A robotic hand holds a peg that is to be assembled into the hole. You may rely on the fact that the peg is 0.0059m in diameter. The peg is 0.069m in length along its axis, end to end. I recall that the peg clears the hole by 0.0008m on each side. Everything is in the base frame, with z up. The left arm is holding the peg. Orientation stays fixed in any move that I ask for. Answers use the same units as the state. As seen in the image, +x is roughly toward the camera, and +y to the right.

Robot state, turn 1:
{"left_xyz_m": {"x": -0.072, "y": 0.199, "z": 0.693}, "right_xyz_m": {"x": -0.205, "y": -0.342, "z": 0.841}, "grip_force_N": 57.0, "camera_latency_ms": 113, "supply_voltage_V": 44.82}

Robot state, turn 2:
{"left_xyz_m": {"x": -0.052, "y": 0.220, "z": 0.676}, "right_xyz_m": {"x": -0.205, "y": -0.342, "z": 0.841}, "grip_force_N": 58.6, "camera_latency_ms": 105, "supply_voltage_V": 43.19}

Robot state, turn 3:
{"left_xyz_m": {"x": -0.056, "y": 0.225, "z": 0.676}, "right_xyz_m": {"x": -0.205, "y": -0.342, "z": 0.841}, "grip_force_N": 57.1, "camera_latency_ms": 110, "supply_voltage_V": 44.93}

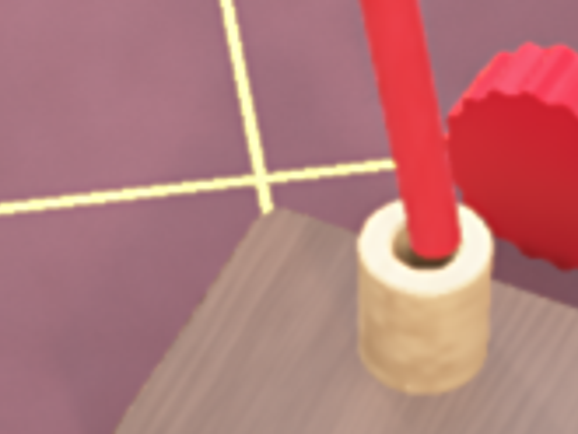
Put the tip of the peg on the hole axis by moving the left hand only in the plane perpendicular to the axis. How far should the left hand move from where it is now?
{"x": -0.003, "y": -0.001, "z": 0.000}
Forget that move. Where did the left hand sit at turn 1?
{"x": -0.072, "y": 0.199, "z": 0.693}
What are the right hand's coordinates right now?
{"x": -0.205, "y": -0.342, "z": 0.841}
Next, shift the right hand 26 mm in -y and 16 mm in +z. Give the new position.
{"x": -0.205, "y": -0.368, "z": 0.857}
